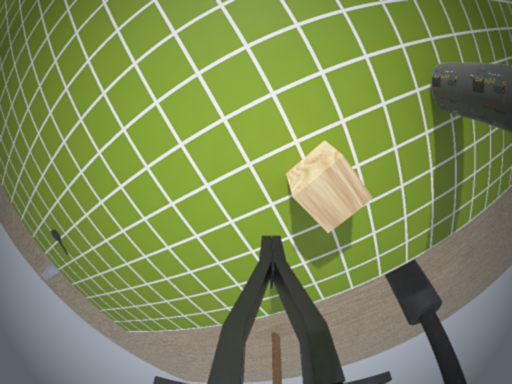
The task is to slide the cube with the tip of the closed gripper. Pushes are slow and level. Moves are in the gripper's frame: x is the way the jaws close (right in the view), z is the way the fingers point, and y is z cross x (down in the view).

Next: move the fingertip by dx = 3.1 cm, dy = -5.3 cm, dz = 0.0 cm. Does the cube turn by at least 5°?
Yes.

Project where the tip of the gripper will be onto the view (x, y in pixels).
[315, 189]

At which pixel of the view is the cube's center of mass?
[327, 184]

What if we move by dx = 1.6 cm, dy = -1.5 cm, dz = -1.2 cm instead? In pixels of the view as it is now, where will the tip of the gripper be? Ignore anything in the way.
[292, 241]

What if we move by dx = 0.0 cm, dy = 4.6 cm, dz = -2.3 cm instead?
[268, 298]

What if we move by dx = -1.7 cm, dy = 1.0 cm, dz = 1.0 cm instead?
[250, 245]
